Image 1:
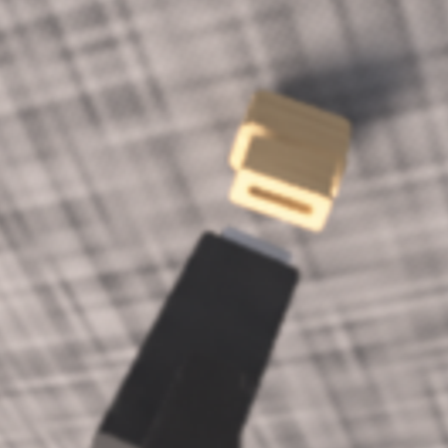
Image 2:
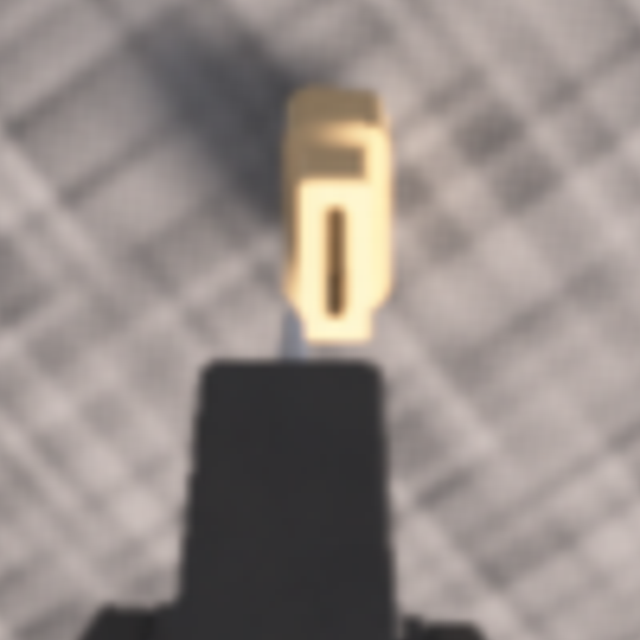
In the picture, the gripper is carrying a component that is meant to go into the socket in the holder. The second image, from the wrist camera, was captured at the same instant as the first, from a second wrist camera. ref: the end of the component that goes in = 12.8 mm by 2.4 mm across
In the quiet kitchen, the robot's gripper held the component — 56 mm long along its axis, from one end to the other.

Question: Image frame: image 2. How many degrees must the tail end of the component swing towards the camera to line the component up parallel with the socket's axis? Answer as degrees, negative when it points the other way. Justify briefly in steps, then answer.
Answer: If it were straight, the component would be seen about 26° from end-on
It's seen about 33° from end-on
Its tail end leans 33 - 26 = 7° farther from the camera, so its tip points closer to the camera
Final answer: 7
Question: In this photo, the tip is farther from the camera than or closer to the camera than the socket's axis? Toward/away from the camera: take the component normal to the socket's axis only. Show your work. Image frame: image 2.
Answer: Image 2: tip at (294, 365), socket at (334, 263)
Image 1: tip at (258, 243), socket at (280, 200)
Let g be the gap along the axis, d the offset away from image 2's camera, and s the offset to the right in image 2
s ≈ -3.6 mm
In image 2 it looks 9.9 mm out along the axis: 0.38 g + 0.92 d + 0.02 s = 9.9
In image 1 it looks 7.8 mm out along the axis: 0.57 g - 0.15 d + 0.81 s = 7.8
Solving: g = 19.5 mm, d = 2.8 mm
Final answer: farther
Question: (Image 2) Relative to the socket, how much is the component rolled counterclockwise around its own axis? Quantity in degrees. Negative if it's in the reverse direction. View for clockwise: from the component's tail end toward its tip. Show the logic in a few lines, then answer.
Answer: Across its tip, its midline runs from (282, 365) to (305, 365)
Matched to the socket, that would run from (282, 365) to (305, 365)
So it's rolled about 0°
Final answer: 0
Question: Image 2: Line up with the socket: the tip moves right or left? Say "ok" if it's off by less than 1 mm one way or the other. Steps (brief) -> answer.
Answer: Tip at (294, 365), socket at (334, 263)
Gap along the axis ≈ 19.6 mm
Pushed straight in, it lands at (299, 285)
Its miss has a component of 34.6 px left
Scale that way ≈ 9.55 px/mm
Offset = 34.6 / 9.55 = 3.6 mm
Final answer: right
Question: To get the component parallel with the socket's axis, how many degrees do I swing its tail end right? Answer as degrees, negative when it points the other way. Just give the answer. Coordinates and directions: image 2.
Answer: -1
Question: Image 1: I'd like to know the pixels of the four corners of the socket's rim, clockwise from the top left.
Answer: (249, 183), (315, 206), (311, 217), (245, 194)
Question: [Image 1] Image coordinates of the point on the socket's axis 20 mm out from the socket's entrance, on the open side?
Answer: (266, 266)
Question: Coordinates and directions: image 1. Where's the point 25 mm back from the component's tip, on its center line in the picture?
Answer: (215, 339)
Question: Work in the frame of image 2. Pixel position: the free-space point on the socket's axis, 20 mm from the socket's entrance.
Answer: (333, 342)
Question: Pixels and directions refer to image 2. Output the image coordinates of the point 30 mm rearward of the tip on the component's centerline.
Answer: (289, 559)
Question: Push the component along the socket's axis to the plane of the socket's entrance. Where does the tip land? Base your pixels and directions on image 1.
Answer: (273, 179)
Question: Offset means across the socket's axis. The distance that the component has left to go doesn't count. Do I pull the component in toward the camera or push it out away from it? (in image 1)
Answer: Push it out away from the camera, 4.0 mm.
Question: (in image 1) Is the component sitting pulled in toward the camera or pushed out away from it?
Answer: Pulled in toward the camera, 4.0 mm.
